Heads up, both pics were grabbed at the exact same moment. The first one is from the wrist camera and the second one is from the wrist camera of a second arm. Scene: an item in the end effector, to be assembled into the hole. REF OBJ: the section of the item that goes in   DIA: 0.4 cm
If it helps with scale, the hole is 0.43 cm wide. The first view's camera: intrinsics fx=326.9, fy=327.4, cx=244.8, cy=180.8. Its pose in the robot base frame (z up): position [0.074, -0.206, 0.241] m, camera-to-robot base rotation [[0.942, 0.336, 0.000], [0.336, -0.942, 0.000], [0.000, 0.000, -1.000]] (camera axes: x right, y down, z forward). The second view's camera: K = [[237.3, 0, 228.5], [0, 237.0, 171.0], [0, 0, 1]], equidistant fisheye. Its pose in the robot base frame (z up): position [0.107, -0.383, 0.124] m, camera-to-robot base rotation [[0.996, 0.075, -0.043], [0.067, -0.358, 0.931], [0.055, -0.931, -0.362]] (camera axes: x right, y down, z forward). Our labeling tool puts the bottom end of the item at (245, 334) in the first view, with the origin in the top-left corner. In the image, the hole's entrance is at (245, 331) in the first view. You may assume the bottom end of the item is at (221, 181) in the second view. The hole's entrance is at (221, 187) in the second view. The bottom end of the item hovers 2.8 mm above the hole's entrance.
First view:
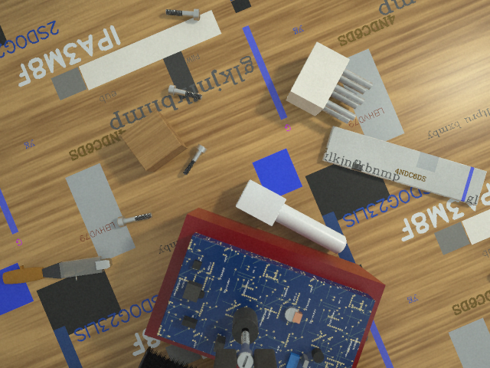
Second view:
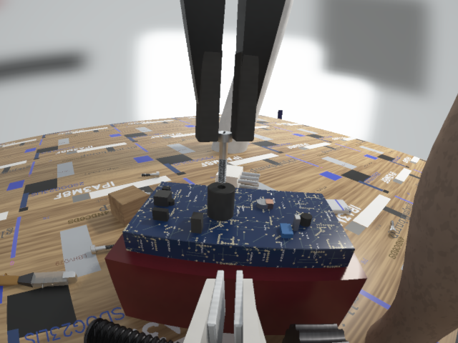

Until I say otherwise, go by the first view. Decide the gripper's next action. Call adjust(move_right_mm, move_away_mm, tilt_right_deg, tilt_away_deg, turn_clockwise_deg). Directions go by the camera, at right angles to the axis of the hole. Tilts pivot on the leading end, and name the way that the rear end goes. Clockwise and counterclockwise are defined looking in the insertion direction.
adjust(0.0, -0.1, 0, 0, 0)

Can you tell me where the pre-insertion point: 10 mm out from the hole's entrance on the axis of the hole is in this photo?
(245, 341)

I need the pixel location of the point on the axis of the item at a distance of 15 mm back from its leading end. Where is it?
(245, 350)

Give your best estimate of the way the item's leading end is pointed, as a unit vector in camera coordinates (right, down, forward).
[0.00, 0.00, 1.00]

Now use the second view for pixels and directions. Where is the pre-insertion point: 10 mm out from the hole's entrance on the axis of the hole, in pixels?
(222, 167)

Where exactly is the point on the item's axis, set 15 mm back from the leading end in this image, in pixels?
(223, 152)

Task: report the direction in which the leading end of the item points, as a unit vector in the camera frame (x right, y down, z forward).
[-0.05, 0.93, 0.36]

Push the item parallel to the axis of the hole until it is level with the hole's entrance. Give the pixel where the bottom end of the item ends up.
(221, 187)

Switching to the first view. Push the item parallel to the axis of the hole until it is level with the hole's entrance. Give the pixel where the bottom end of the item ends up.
(245, 332)

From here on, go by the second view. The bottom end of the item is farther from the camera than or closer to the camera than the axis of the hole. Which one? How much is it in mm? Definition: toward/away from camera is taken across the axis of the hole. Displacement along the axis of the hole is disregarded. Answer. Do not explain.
0.1 mm closer

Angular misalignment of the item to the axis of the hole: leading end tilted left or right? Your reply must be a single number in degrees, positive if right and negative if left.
0
